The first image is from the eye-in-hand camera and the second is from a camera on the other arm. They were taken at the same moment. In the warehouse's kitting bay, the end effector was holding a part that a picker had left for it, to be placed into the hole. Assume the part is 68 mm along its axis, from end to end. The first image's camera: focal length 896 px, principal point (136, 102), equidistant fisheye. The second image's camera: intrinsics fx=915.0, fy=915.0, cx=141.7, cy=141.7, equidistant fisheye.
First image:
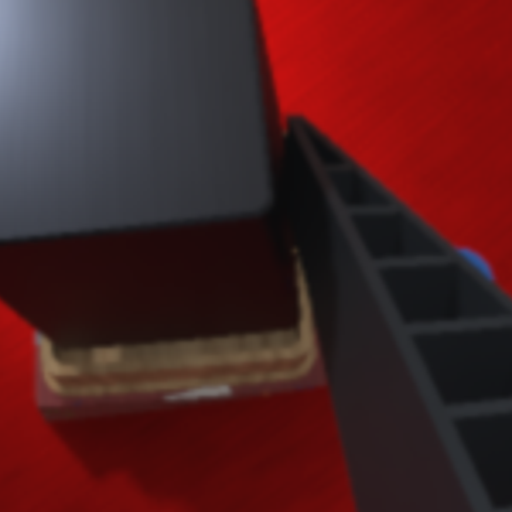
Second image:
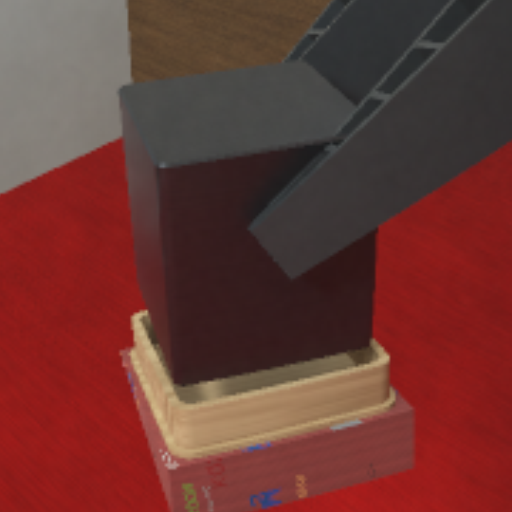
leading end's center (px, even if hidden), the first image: (171, 226)
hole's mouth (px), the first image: (169, 241)
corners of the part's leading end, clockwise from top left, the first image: (61, 138), (277, 109), (299, 327), (57, 349)
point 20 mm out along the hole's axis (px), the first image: (164, 209)
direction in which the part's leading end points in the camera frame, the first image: [0.24, 0.50, 0.83]
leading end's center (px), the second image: (248, 312)
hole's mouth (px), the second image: (252, 337)
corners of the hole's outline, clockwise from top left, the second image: (137, 315), (308, 281), (383, 359), (181, 406)
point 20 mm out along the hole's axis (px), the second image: (248, 278)
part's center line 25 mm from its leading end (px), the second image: (246, 242)
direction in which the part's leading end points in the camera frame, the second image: [0.08, 0.91, 0.40]
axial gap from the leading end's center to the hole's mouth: 8 mm
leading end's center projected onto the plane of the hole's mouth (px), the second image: (249, 336)
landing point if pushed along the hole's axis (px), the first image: (173, 239)
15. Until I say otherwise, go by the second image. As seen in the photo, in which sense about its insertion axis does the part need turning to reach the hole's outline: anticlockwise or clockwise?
anticlockwise
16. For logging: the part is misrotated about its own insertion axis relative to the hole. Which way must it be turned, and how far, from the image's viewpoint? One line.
counterclockwise 2 degrees
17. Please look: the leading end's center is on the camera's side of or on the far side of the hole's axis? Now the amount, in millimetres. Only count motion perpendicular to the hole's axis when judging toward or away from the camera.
1 mm to the far side
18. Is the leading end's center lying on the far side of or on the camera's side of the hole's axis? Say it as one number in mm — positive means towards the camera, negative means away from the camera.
-1
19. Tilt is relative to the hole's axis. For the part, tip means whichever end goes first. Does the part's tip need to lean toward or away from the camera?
It needs to lean toward the camera.
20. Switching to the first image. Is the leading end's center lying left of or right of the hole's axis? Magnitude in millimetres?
1 mm right
